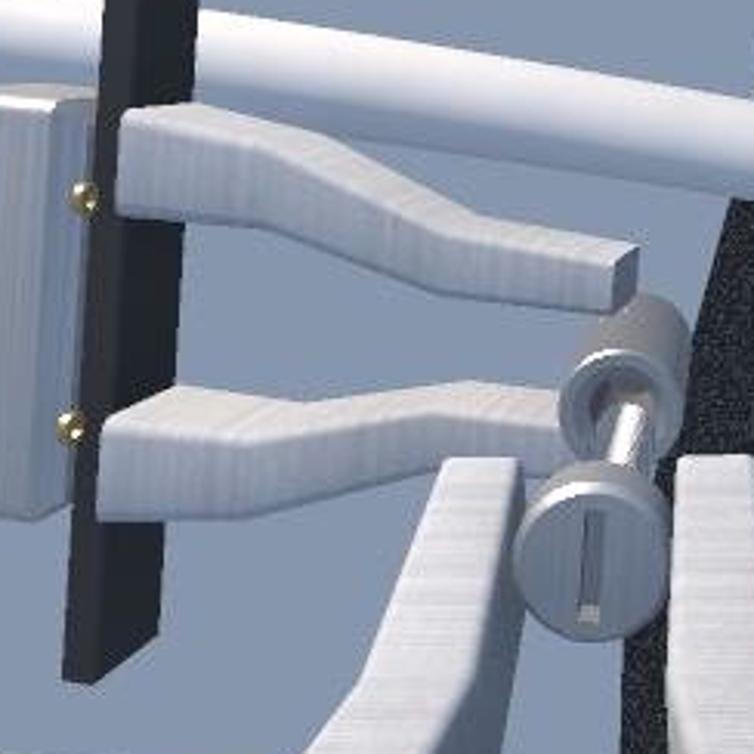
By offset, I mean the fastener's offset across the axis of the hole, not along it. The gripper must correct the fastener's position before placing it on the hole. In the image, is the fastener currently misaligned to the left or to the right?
To the right
